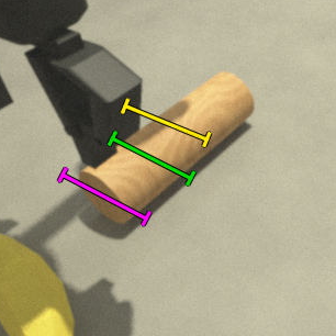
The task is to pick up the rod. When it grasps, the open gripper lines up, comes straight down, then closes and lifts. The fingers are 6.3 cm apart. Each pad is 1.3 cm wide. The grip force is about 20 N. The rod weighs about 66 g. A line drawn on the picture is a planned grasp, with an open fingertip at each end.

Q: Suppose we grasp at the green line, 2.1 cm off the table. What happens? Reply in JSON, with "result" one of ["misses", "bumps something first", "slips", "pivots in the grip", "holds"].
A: {"result": "holds"}
